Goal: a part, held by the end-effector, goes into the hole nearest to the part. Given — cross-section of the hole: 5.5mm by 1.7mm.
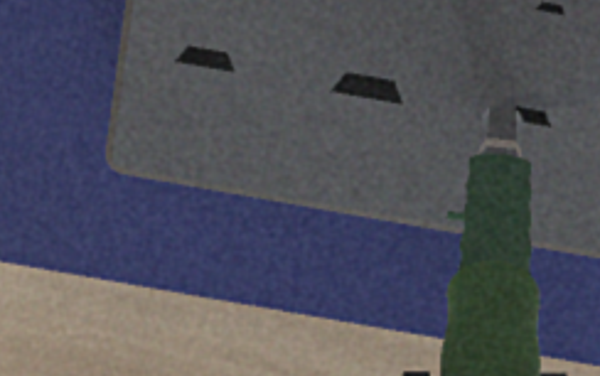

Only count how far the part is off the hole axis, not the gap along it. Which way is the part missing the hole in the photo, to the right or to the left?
It's missing it to the left.
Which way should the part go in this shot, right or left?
It should go right.
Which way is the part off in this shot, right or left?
It's off to the left.
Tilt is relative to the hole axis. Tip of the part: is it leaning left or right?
Right.
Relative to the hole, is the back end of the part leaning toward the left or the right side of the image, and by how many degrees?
Toward the left side, 3 degrees
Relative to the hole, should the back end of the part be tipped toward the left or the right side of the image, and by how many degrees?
Toward the right side, 3 degrees
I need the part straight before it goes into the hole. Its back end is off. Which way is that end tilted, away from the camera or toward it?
Away from the camera.
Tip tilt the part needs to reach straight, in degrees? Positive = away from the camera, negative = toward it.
+13°
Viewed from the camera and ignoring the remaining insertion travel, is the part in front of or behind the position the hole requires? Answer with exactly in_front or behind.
in_front
